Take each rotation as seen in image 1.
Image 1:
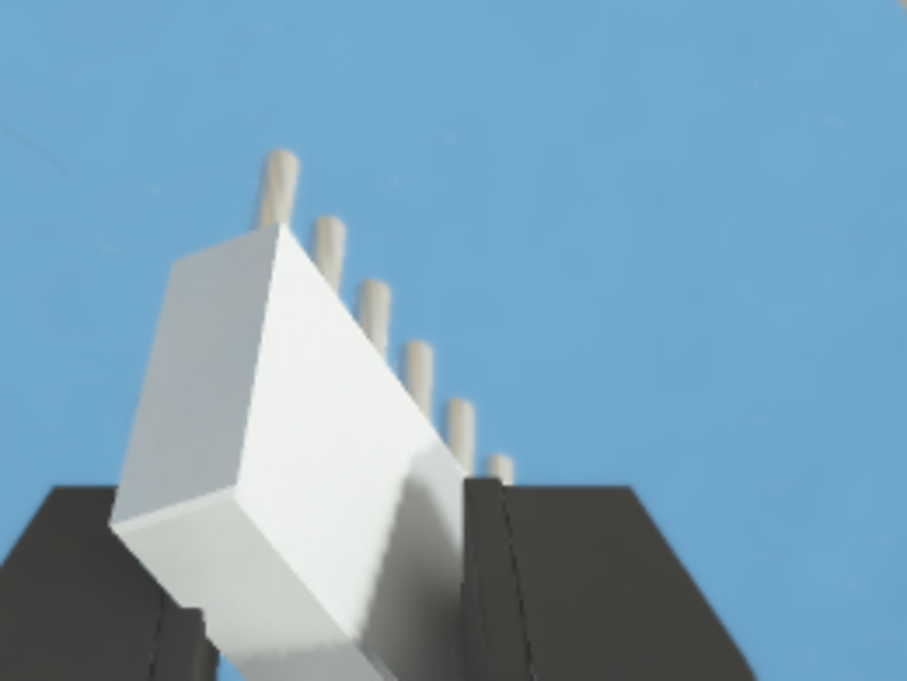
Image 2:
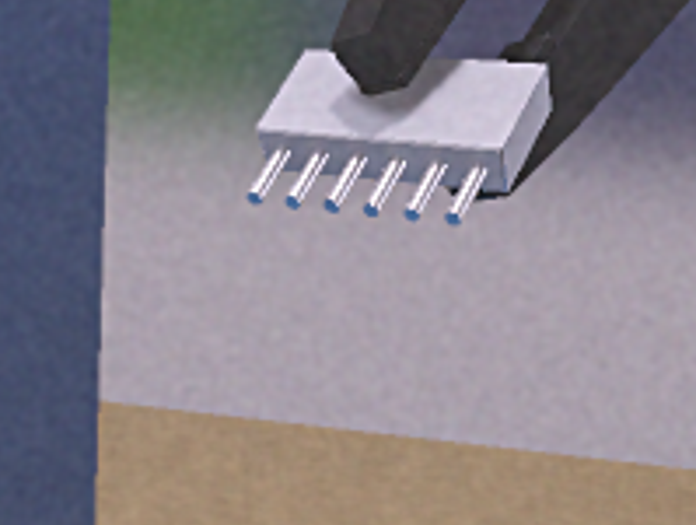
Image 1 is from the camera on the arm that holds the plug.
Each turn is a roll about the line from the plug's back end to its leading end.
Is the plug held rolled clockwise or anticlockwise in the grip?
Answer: Anticlockwise
